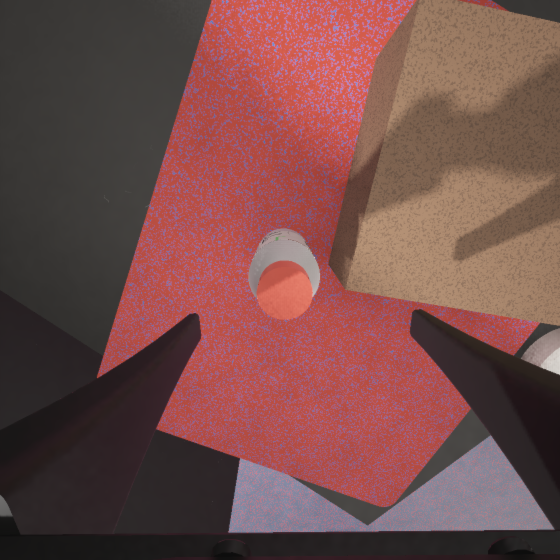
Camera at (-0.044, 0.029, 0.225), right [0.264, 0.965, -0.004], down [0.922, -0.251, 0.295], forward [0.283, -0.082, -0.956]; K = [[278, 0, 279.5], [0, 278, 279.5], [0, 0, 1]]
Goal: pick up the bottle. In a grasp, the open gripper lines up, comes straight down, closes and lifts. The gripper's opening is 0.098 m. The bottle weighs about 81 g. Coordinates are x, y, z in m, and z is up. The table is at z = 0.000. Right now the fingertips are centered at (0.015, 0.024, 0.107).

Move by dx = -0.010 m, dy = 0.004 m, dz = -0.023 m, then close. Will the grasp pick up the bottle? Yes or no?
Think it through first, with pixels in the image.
Open fingertips: (212, 288) and (396, 285)
Their height above the table: 0.084 m
Way in: clear.
The fingers overlap it by 0.010 m from their tips.
Width at the pads: 0.028 m
Once gripped, the pads press on it head-on.
Weight: about 81 g
Center of mass: (283, 267), 0.001 m horizontally from the middle of where it's gripped
The pads can hold that.
Answer: Yes

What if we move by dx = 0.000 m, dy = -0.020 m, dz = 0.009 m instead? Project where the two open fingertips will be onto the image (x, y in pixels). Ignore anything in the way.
(151, 345) and (373, 341)

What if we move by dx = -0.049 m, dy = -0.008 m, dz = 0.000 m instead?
(142, 228) and (376, 224)

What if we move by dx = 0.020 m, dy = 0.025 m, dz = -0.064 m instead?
(269, 301) and (410, 298)

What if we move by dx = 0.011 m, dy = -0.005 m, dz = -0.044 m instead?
(217, 312) and (373, 309)

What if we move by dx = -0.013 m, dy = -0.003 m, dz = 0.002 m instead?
(182, 303) and (402, 299)

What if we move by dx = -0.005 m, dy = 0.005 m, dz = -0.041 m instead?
(224, 285) and (387, 282)

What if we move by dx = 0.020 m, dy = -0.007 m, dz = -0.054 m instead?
(223, 317) and (368, 314)

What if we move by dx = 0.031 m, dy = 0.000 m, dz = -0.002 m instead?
(222, 377) and (416, 374)
